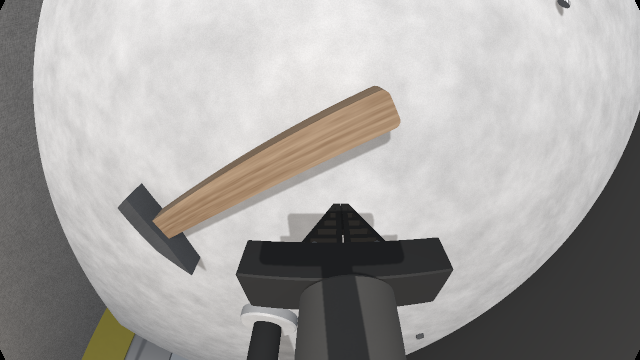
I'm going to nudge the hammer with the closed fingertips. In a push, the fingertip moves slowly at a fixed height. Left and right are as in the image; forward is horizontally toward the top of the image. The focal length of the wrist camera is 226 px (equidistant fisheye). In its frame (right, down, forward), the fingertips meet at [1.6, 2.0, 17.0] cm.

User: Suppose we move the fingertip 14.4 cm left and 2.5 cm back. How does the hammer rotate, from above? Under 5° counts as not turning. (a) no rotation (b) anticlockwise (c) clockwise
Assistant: b

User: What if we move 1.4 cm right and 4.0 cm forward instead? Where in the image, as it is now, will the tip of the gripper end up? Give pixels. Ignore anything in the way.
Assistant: [364, 158]

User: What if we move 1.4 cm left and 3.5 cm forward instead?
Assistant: [322, 164]

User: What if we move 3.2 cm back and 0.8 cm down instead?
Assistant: [338, 229]

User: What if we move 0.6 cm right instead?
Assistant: [349, 206]

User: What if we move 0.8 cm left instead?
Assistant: [330, 206]

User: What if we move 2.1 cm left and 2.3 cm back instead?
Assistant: [313, 228]
